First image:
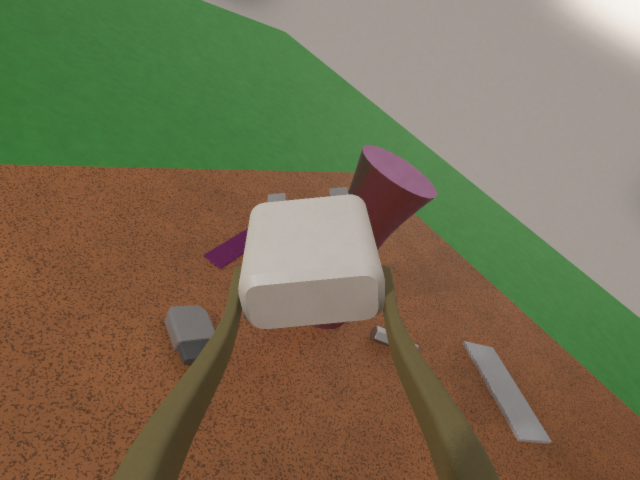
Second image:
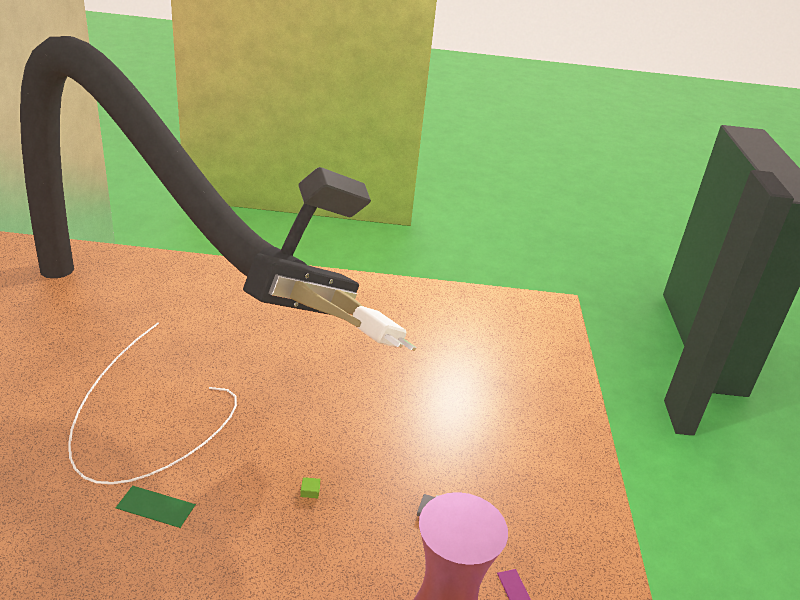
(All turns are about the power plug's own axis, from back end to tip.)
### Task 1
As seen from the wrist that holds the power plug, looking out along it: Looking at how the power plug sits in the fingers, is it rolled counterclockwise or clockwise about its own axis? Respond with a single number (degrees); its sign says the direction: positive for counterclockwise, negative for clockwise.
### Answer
4

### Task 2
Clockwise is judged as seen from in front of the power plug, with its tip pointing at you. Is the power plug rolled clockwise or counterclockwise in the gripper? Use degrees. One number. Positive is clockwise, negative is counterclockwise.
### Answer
4

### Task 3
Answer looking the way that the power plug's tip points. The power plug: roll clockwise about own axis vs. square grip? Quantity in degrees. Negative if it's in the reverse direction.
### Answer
-4

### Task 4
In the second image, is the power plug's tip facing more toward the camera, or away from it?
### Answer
Toward
